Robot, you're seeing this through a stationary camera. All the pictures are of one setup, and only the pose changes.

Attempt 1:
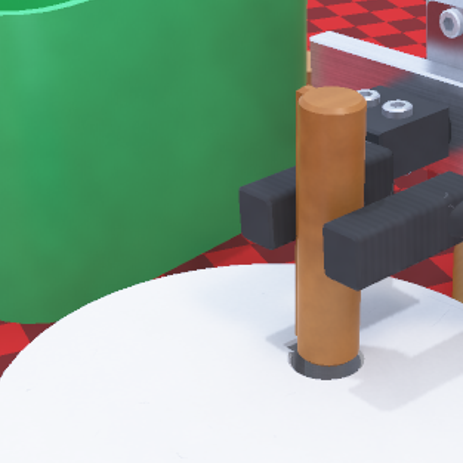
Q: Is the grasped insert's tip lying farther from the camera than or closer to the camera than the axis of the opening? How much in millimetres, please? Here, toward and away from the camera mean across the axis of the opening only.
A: farther, 0.3 mm
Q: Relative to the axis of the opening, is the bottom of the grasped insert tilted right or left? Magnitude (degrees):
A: 0°
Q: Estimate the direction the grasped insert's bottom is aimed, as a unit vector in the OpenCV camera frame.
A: [-0.02, 0.88, 0.48]

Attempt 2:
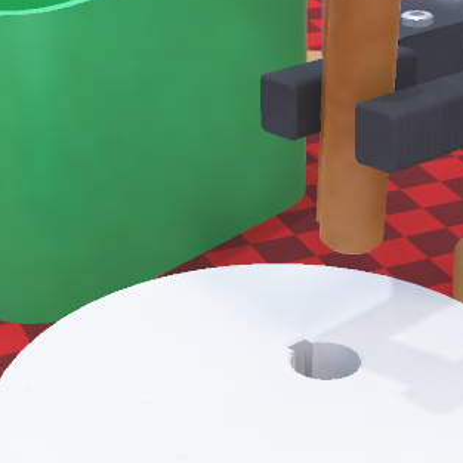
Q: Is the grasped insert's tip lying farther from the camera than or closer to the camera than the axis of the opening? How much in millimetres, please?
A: farther, 3.0 mm
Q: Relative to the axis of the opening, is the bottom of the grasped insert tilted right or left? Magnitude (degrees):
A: left, 1°
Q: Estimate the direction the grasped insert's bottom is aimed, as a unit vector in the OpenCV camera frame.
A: [-0.04, 0.82, 0.57]

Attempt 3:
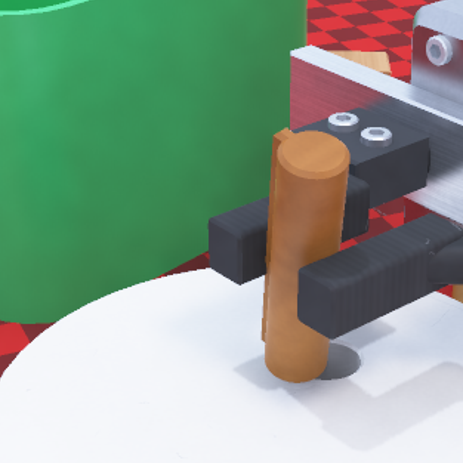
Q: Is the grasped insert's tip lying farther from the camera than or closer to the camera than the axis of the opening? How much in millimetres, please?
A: closer, 3.0 mm
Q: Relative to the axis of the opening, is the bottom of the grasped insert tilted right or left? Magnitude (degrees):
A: left, 3°
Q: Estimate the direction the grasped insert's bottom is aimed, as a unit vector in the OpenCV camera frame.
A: [-0.08, 0.70, 0.71]

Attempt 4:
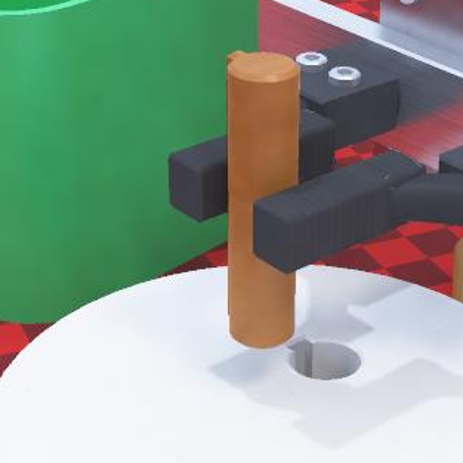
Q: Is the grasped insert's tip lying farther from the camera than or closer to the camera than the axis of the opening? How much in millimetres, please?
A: closer, 7.6 mm
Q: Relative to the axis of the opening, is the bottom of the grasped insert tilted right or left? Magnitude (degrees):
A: left, 1°
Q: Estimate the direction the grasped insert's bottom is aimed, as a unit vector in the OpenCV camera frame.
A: [-0.03, 0.87, 0.50]

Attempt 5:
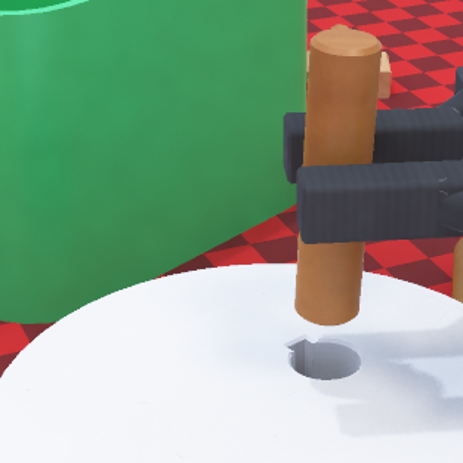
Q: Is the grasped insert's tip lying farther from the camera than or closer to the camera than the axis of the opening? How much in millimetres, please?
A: closer, 5.3 mm
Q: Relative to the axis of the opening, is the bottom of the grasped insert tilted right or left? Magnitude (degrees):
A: left, 3°
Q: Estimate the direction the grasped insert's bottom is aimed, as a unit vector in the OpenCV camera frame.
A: [-0.07, 0.87, 0.48]

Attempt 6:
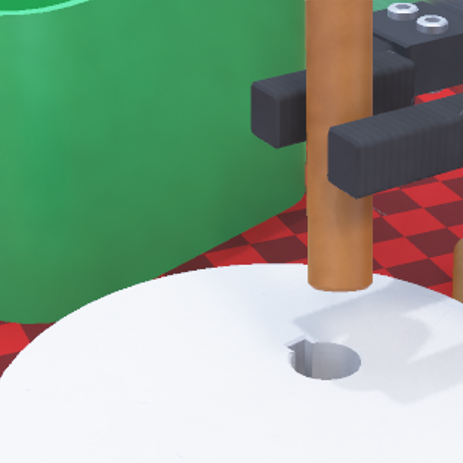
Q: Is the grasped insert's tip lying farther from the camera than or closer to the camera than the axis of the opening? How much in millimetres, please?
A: closer, 3.8 mm
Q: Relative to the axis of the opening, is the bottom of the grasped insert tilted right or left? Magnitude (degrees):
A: right, 2°
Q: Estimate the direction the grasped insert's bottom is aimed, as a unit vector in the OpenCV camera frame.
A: [0.01, 0.99, 0.15]

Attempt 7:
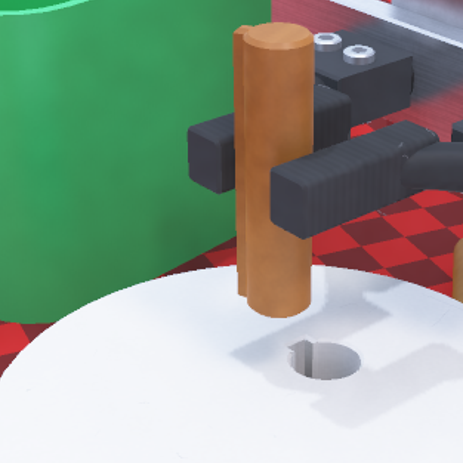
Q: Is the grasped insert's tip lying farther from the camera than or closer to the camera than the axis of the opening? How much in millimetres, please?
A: closer, 3.3 mm
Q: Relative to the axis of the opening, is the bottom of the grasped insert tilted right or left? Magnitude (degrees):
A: 0°
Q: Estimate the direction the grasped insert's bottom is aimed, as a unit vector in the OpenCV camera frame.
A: [-0.02, 0.88, 0.48]

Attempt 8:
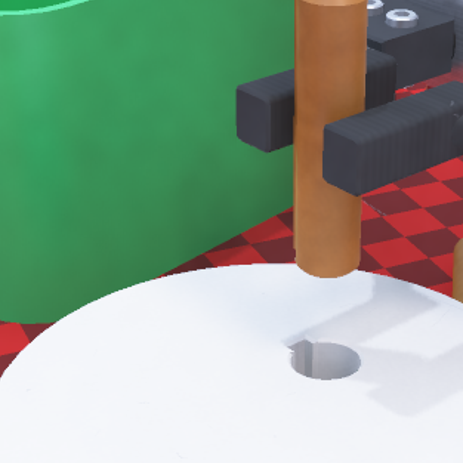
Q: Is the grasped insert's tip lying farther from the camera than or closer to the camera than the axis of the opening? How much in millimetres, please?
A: 0.0 mm
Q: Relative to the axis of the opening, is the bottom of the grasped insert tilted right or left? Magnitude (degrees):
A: 0°
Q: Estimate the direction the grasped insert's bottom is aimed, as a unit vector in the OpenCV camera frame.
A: [-0.02, 0.88, 0.48]
